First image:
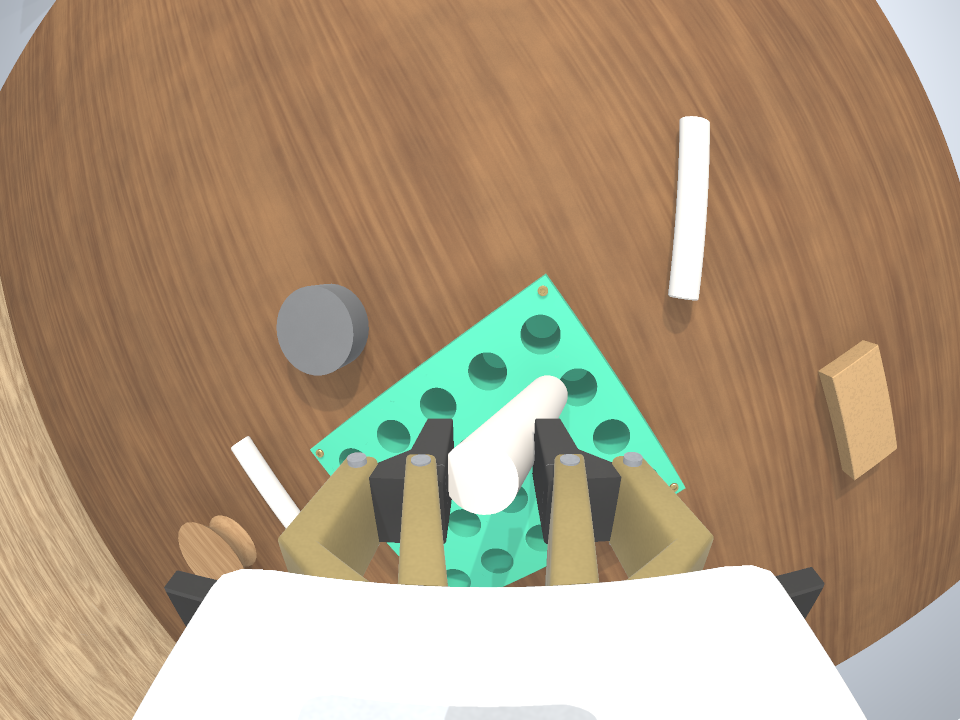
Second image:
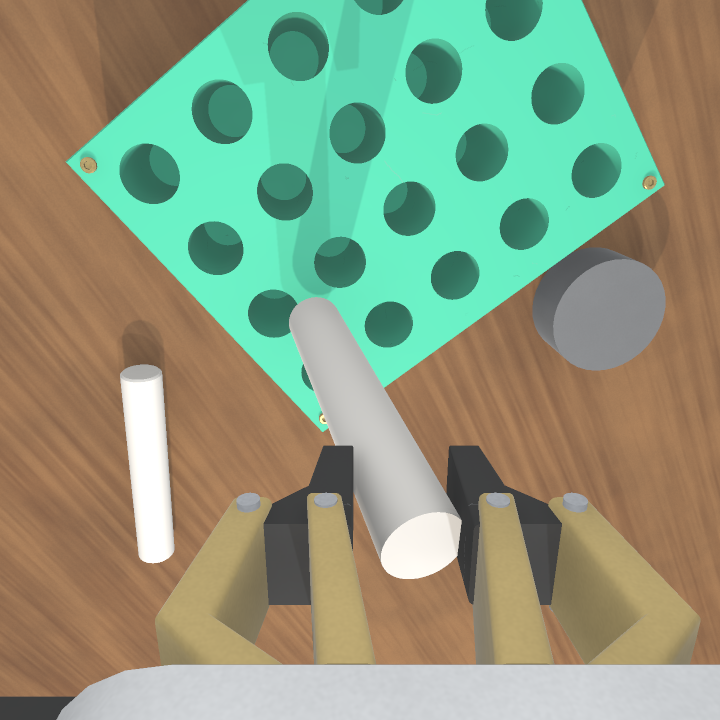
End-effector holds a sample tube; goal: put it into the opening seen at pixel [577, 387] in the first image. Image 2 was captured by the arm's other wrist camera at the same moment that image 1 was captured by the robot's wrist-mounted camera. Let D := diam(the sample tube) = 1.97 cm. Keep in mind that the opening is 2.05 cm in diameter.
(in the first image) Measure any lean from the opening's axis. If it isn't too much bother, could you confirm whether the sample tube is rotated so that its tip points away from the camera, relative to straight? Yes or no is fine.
Yes
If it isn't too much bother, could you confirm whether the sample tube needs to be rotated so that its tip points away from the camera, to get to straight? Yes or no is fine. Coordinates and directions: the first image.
No
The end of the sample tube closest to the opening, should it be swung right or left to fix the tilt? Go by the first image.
It should be swung left.
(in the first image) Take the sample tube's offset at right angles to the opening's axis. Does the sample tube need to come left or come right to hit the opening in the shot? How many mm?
Right, 15.3 mm
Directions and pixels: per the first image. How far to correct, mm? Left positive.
-15.3 mm
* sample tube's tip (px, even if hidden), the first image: (548, 394)
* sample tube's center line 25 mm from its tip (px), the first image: (539, 405)
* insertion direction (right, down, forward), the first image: [0.13, -0.21, 0.97]
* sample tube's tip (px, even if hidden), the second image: (313, 319)
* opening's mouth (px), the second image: (273, 314)
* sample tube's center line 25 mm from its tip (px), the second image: (328, 350)
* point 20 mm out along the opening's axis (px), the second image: (273, 332)
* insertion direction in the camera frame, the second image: [-0.13, -0.41, 0.90]
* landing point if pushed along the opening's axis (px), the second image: (312, 310)
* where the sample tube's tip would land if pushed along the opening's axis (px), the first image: (548, 388)
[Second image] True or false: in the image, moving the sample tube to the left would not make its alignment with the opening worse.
True
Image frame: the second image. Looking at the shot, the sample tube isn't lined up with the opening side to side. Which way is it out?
Right
